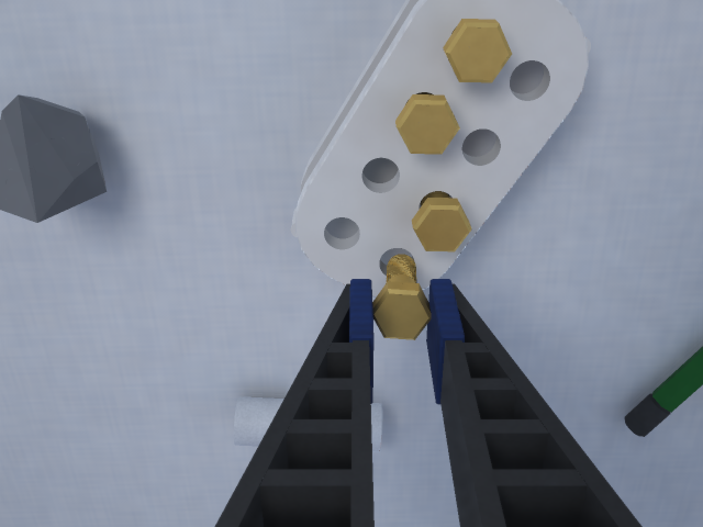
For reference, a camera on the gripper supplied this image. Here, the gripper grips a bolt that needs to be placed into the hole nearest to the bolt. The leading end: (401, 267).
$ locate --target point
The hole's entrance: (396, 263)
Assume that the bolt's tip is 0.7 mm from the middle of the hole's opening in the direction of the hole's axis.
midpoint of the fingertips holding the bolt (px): (399, 311)
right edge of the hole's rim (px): (414, 261)
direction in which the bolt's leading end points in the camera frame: [0.06, -0.36, 0.93]
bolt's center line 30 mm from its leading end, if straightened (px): (408, 330)
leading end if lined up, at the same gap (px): (397, 264)
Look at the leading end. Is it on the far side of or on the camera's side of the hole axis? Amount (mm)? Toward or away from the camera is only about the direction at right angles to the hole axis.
far side, 0.9 mm
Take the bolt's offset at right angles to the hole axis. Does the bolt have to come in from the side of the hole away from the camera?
Yes
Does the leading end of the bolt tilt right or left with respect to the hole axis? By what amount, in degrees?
right, 3 deg
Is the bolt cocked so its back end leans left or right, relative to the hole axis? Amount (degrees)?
left, 3 deg
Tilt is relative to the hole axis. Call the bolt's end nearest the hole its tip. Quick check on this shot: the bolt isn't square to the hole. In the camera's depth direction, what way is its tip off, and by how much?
Away from the camera, 8°
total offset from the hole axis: 1.4 mm
